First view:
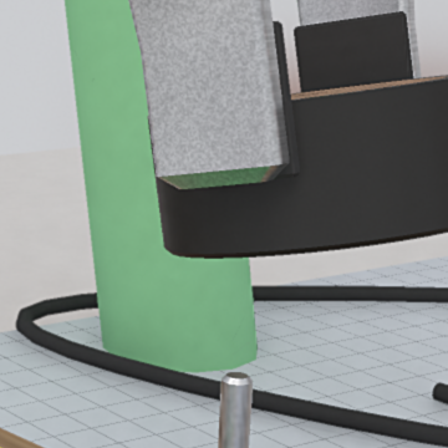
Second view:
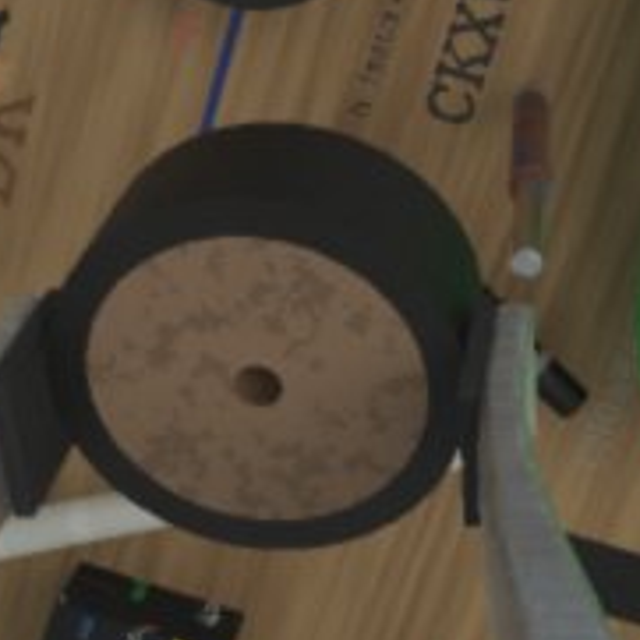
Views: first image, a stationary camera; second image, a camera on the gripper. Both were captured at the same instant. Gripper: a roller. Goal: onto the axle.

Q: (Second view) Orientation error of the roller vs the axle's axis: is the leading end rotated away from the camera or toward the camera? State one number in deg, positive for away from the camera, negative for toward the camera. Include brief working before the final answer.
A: Leading end at [294, 293]
10 mm back along its center line: [276, 338]
If it were straight, that would be at [280, 321]
The difference has a component of 18.2 px away from the camera
At about 8.22 px/mm, that's 18.2 / 8.22 = 2.2 mm
Its rear end leans asin(2.2 / 10) = 13° that way, so its leading end points toward the camera
So: -13
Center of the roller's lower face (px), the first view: [328, 232]
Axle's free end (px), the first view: [237, 375]
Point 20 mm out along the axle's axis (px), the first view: [245, 223]
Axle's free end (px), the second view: [526, 265]
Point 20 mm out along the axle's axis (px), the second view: [524, 316]
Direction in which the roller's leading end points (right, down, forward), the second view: [0.02, -0.48, 0.88]
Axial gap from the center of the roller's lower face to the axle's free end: 13.4 mm
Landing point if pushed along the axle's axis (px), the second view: [310, 260]
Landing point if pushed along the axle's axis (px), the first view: [321, 324]
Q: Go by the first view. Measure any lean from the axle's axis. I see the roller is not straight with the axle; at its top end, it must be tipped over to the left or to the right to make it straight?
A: It must be tipped to the right.
